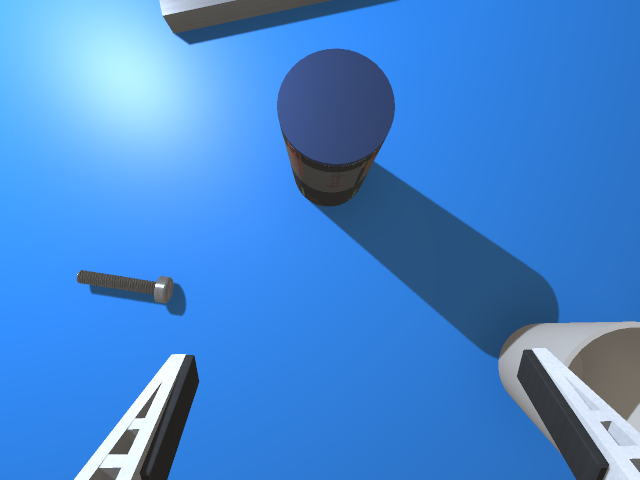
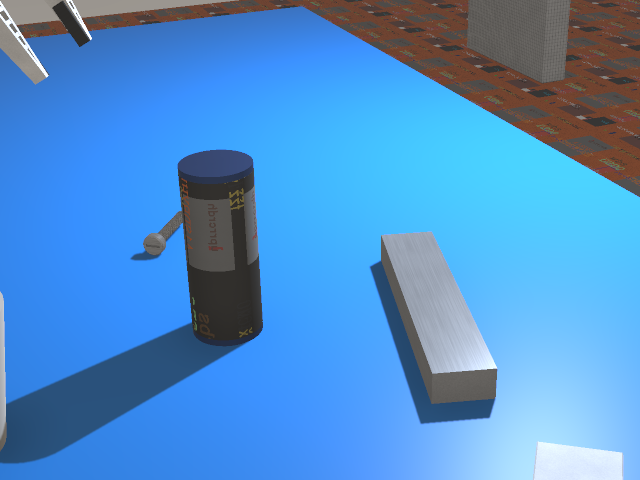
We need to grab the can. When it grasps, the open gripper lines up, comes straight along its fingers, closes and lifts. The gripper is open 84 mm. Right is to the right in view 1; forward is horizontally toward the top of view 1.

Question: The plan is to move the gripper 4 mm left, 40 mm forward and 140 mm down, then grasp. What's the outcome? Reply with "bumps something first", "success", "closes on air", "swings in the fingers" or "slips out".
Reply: closes on air

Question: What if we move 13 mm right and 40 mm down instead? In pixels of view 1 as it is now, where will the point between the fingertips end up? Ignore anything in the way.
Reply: [385, 339]

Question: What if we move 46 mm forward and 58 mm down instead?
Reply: [344, 217]

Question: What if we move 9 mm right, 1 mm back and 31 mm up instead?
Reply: [420, 409]

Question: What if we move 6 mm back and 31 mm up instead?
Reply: [374, 436]

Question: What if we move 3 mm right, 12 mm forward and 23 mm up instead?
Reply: [382, 331]

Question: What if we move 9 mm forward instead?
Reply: [358, 329]

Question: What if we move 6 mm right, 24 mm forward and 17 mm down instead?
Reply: [373, 270]
